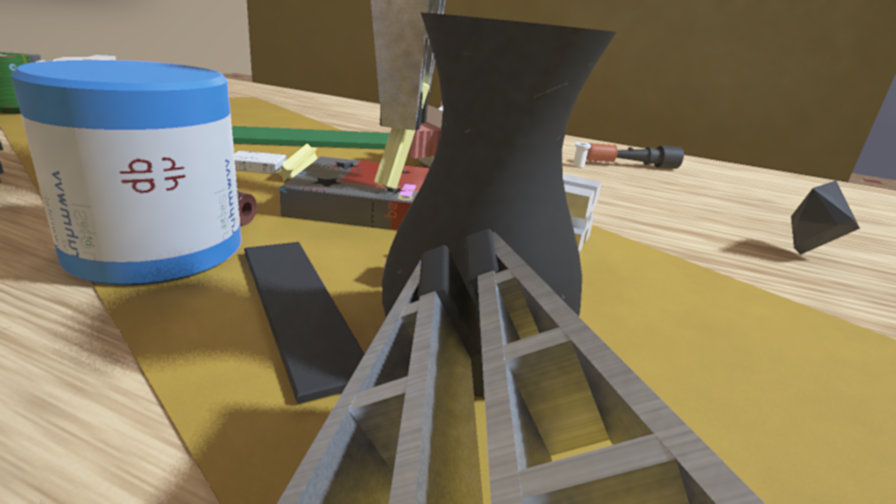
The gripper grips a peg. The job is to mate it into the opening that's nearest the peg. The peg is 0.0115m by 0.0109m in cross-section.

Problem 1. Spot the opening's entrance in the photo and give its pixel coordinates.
(393, 189)

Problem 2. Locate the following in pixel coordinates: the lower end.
(384, 185)

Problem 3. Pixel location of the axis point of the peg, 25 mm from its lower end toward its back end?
(399, 137)

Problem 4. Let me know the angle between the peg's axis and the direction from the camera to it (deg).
86.7 deg

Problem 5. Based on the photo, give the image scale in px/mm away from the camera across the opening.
0.6

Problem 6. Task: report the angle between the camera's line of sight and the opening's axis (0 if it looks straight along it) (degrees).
71.7 deg

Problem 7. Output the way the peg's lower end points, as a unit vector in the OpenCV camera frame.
[-0.32, 0.94, 0.13]

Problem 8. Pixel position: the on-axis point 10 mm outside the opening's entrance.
(394, 170)

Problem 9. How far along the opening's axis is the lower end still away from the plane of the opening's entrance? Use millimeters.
3.0 mm

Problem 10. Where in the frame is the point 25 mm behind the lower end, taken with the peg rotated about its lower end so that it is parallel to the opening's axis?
(386, 136)

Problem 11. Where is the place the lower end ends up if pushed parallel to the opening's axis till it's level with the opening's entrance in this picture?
(384, 191)

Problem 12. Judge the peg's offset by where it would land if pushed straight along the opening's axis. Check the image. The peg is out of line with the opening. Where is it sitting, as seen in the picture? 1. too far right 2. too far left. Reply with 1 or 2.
2

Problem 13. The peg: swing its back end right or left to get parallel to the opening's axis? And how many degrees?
Left, 15.2 deg

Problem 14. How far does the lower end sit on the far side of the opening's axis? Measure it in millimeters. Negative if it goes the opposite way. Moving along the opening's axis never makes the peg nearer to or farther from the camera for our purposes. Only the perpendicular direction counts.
-3.6

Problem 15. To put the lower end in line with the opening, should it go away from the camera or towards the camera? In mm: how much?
Away, 3.6 mm

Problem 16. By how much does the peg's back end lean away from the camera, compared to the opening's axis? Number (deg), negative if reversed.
+14.7
